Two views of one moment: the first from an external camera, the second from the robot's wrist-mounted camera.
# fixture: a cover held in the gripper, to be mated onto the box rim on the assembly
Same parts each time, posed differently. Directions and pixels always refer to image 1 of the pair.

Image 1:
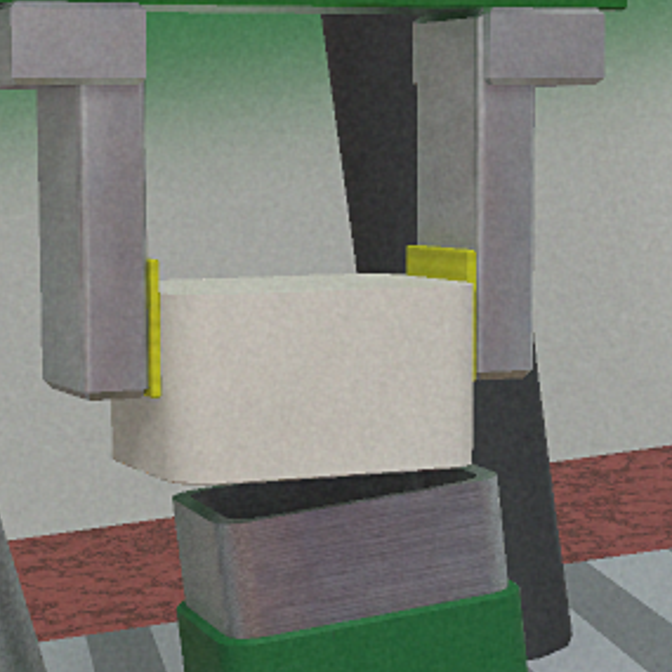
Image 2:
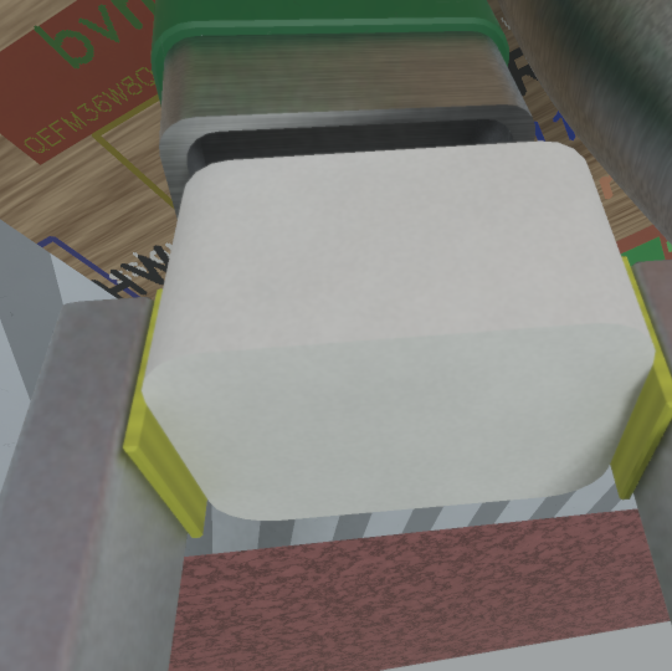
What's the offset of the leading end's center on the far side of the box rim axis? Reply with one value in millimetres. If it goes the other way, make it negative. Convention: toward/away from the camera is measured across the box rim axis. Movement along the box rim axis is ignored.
3.9
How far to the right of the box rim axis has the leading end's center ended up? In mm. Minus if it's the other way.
-6.4
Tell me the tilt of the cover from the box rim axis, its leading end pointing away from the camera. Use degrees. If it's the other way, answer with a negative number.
-2
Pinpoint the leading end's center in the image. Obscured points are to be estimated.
[289, 460]
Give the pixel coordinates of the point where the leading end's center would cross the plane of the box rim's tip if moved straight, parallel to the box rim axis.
[292, 485]
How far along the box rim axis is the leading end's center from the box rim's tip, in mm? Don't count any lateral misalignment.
4.3 mm

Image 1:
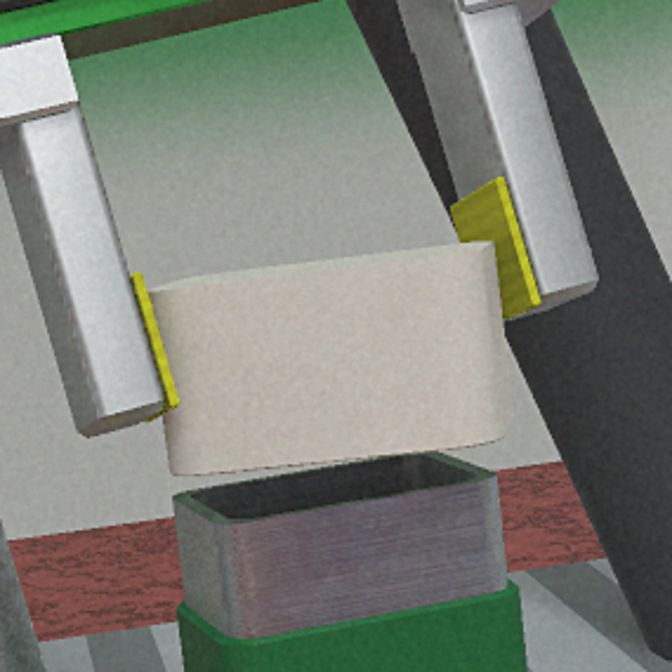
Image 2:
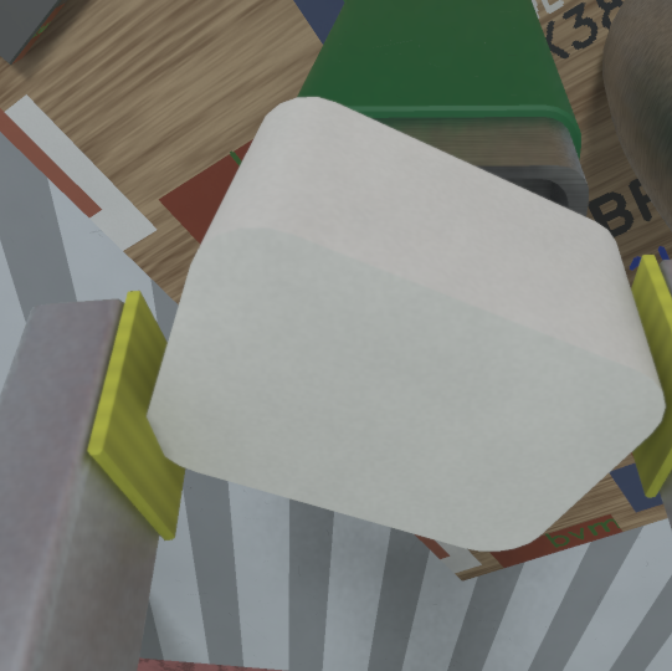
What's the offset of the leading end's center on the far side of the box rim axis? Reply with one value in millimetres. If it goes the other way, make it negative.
-2.5
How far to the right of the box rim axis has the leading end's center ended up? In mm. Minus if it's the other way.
3.2
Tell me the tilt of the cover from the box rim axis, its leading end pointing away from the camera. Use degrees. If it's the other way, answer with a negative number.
-3
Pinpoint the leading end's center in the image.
[345, 444]
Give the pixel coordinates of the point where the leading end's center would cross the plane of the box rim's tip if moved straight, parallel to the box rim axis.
[350, 486]
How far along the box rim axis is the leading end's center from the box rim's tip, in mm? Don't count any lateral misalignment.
7.1 mm

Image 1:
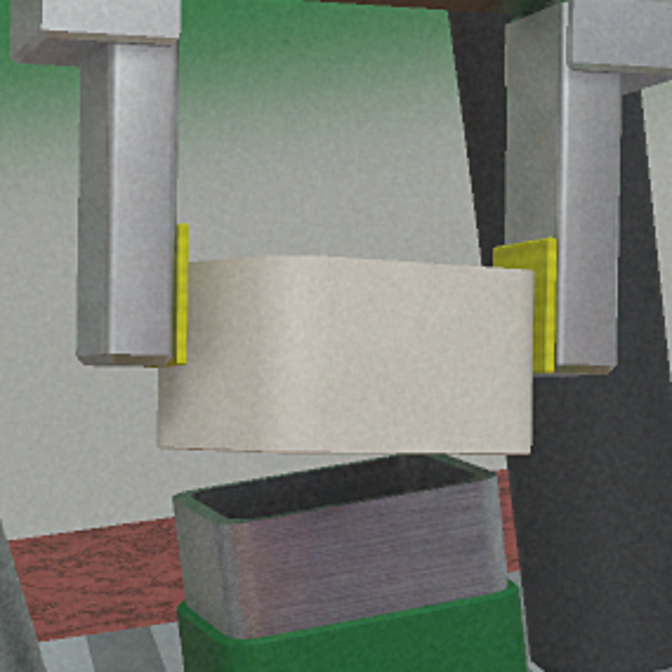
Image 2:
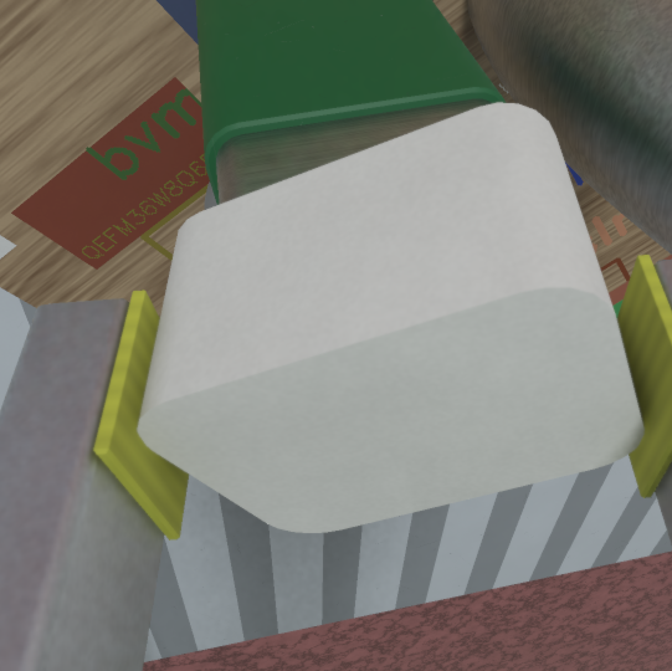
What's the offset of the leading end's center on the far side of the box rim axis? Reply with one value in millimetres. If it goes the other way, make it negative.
-6.6
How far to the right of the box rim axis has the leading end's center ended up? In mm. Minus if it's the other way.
2.8
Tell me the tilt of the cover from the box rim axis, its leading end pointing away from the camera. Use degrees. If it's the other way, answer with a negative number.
-9
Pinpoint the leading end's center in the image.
[344, 451]
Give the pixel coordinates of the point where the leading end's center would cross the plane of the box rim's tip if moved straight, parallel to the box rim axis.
[348, 491]
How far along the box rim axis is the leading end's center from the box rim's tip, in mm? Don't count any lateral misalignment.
6.7 mm
